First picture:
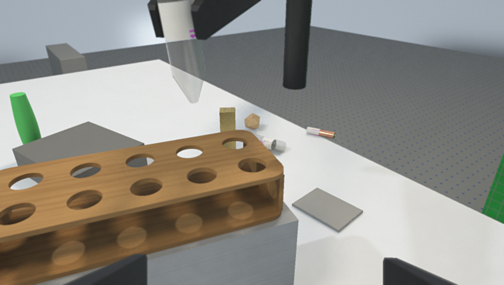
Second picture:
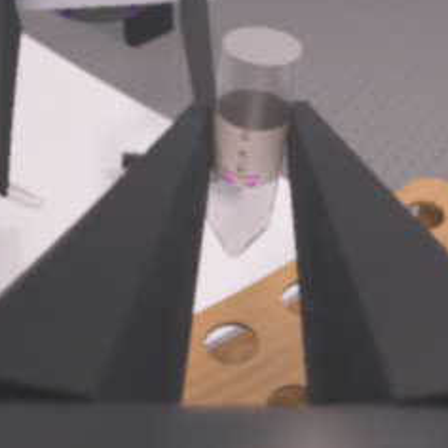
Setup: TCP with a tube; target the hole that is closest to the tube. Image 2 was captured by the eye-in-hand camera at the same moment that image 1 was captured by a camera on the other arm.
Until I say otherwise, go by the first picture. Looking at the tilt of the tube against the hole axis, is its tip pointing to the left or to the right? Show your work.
Tip at (194, 102)
30 mm back along its center line: (183, 41)
If it were straight, that would be at (189, 41)
The difference has a component of 6.0 px to the left
At about 2.16 px/mm, that's 6.0 / 2.16 = 2.8 mm
Its upper end leans asin(2.8 / 30) = 5° that way, so its tip points to the right
Answer: right
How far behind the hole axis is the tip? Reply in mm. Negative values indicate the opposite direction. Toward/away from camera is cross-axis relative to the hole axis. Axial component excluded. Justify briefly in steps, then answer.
The first picture: tip at (194, 102), hole at (201, 175)
The second picture: tip at (233, 252), hole at (231, 342)
Let g be the gap along the axis, d the offset away from the first picture's camera, and s the offset to the right in the first picture
s ≈ -1.2 mm
In the first picture it looks 37.1 mm out along the axis: 0.85 g + 0.53 d = 37.1
In the second picture it looks 24.9 mm out along the axis: 0.53 g - 0.78 d - 0.32 s = 24.9
Solving: g = 44.4 mm, d = -1.2 mm
Answer: -1.2
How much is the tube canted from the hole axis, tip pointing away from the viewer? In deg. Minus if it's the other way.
-2
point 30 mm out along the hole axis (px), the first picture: (198, 127)
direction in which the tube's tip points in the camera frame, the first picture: [0.11, 0.90, 0.43]
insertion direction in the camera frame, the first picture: [0.01, 0.89, 0.45]
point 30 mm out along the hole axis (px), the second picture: (231, 288)
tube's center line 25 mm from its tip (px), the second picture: (243, 185)
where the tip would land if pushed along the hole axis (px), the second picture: (233, 338)
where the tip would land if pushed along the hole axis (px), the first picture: (199, 176)
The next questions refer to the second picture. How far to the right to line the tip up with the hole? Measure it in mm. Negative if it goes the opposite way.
-0.6
